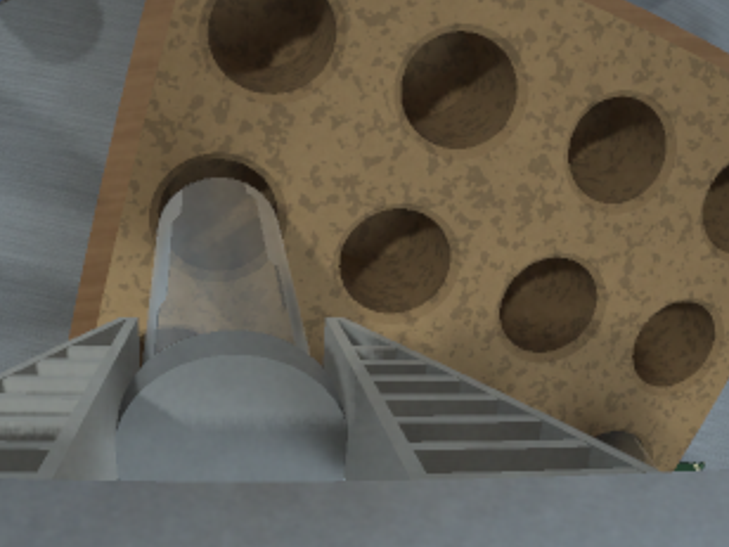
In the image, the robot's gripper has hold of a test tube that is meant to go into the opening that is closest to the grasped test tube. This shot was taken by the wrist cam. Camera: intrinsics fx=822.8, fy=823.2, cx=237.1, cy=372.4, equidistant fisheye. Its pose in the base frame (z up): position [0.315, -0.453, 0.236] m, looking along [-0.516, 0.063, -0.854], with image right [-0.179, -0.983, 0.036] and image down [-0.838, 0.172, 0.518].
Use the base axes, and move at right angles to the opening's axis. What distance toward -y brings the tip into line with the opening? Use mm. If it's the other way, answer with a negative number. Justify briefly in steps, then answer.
Move to the right ≈ 0.1 mm, along [-0.15, -0.99, 0.00]
Move further from the camera ≈ -0.5 mm, along [-0.99, 0.15, 0.00]
y: 0.1 × -0.99 + -0.5 × 0.15 = -0.2 mm
So: 0.2
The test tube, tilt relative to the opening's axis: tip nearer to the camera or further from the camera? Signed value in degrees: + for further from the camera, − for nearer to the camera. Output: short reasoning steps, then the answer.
Tip at x=218, y=233
50 mm back along its center line: x=225, y=344
If it were straight, that would be at x=222, y=343
The difference has a component of 0.6 px further from the camera
At about 5.22 px/mm, that's 0.6 / 5.22 = 0.1 mm
Its tail end leans asin(0.1 / 50) = 0° that way
So: 0
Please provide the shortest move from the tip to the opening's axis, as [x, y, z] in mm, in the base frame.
[0.5, -0.2, 0.0]
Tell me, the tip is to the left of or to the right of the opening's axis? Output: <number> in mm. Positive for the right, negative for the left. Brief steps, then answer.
Tip at x=218, y=233, opening at x=218, y=219
Gap along the axis ≈ 7.6 mm
Pushed straight in, it lands at x=217, y=221
Its miss has a component of 0.6 px to the left
Scale that way ≈ 4.36 px/mm
Offset = 0.6 / 4.36 = 0.1 mm
So: -0.1
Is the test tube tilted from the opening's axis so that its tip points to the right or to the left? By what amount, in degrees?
0°
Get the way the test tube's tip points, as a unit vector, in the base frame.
[0.00, 0.01, -1.00]
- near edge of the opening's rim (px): x=215, y=161
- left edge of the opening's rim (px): x=157, y=222
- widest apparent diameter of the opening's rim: 121 px
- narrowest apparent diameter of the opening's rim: 112 px
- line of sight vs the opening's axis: 21°
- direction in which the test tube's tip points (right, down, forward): [-0.04, -0.52, 0.85]
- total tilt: 1°
